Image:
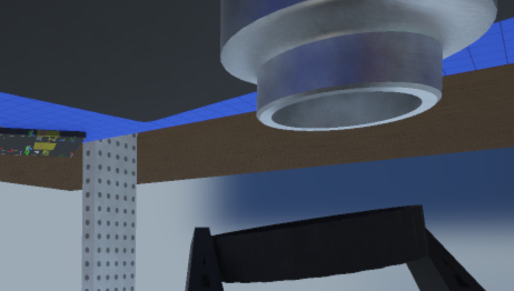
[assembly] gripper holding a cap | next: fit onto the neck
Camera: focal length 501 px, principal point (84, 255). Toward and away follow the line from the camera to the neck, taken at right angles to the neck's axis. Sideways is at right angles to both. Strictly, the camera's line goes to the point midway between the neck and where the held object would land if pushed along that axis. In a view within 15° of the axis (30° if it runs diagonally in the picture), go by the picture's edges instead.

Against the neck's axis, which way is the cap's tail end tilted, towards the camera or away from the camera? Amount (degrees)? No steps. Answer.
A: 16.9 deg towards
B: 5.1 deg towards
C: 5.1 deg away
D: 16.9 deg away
C
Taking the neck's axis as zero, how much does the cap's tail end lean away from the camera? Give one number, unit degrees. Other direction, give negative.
5.1
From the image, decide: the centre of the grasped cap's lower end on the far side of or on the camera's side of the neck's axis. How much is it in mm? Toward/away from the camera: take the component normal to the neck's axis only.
camera's side, 17.3 mm
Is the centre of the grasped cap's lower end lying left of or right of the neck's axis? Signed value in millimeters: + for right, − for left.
-10.0
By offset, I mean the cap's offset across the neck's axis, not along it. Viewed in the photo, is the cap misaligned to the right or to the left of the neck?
Left
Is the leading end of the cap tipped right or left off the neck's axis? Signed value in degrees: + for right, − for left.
-8.6
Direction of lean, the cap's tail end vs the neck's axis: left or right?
right
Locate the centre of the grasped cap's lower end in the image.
(303, 222)
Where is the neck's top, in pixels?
(342, 112)
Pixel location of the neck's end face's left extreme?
(260, 120)
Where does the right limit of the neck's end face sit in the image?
(435, 103)
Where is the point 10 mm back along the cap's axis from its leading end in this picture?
(308, 256)
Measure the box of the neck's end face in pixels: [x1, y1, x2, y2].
[259, 87, 437, 130]
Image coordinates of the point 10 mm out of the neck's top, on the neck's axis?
(341, 144)
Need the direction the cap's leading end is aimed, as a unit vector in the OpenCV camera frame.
[-0.16, -0.99, -0.03]
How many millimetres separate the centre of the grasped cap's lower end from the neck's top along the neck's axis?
34.8 mm
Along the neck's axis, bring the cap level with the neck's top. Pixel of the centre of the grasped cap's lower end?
(305, 100)
